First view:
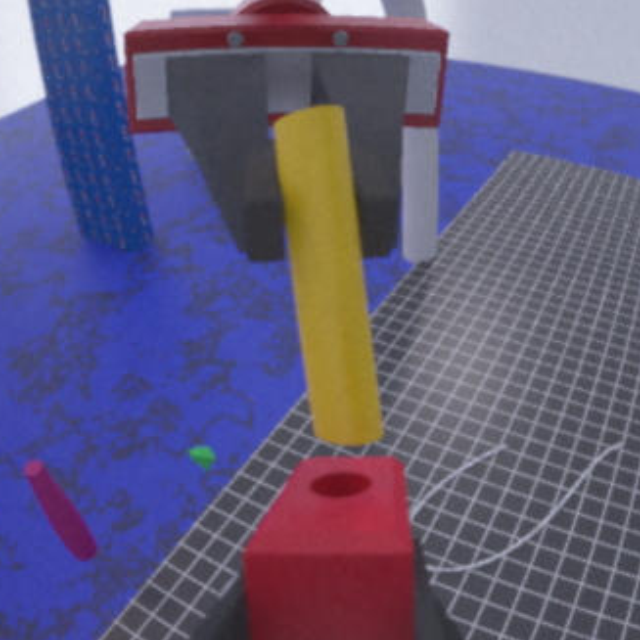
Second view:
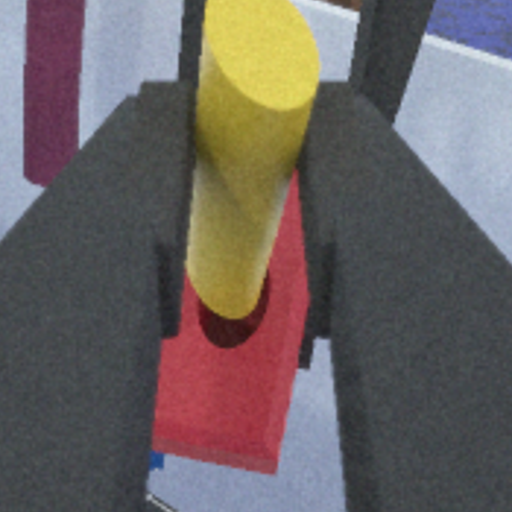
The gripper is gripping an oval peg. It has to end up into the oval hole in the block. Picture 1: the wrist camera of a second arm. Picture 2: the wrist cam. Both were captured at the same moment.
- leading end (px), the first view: [347, 432]
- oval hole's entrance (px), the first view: [340, 483]
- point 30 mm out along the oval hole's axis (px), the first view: [335, 313]
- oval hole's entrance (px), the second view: [234, 295]
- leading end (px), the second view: [222, 267]
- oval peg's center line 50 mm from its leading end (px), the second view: [257, 61]
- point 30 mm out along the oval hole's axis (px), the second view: [224, 226]
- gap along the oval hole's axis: 9.5 mm
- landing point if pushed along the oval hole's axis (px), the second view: [225, 286]
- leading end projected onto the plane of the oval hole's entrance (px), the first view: [349, 485]
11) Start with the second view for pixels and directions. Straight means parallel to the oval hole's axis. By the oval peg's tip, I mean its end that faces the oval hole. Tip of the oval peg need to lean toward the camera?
No
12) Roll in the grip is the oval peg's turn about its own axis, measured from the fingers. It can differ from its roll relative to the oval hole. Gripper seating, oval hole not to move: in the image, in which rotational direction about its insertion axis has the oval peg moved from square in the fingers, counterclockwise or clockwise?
Counterclockwise
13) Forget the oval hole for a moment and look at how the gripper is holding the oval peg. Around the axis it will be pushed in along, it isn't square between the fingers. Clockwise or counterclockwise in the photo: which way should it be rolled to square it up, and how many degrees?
clockwise, 19.4 degrees
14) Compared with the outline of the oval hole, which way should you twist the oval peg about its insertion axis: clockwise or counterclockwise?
Twist it clockwise.
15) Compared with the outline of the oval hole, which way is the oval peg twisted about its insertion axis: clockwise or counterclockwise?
It's twisted counterclockwise.
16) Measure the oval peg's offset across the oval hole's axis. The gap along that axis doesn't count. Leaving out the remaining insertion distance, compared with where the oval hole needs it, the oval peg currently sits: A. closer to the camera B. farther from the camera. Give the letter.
B
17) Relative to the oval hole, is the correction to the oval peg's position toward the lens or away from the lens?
Toward the lens
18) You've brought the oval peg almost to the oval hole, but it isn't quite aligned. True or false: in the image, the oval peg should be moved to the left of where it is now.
False
